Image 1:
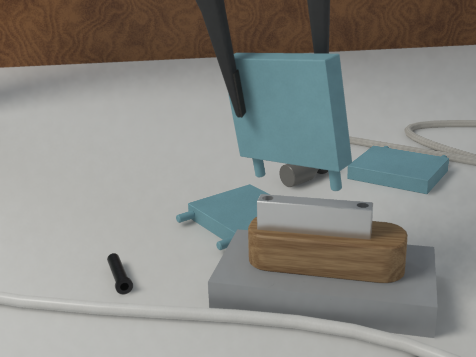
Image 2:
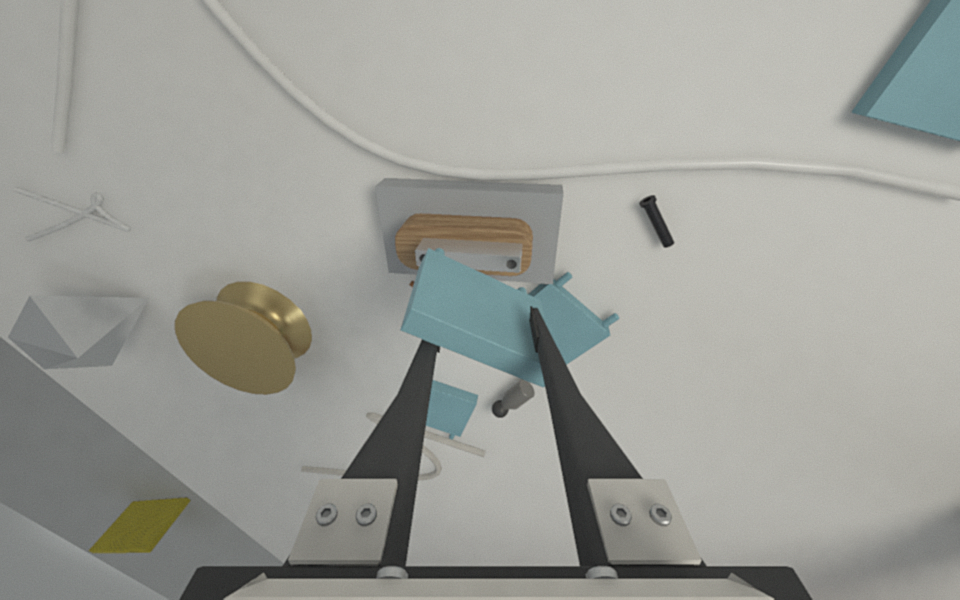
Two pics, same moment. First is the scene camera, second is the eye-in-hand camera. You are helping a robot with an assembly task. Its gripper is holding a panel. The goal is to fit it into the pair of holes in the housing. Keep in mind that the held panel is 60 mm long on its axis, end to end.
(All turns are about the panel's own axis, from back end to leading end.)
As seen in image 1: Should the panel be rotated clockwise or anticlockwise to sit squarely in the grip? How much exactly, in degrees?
28° anticlockwise
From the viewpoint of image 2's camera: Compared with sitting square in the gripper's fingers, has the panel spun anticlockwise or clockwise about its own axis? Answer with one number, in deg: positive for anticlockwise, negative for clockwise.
-28
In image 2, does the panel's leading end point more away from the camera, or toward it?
away
